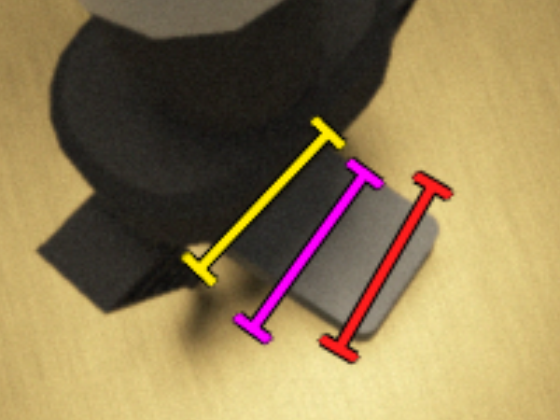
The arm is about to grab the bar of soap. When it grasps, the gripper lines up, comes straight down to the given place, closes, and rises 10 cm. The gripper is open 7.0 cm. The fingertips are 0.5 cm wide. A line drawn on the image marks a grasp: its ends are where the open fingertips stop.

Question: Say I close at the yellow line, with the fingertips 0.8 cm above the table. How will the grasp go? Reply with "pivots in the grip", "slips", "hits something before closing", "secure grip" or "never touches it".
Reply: secure grip
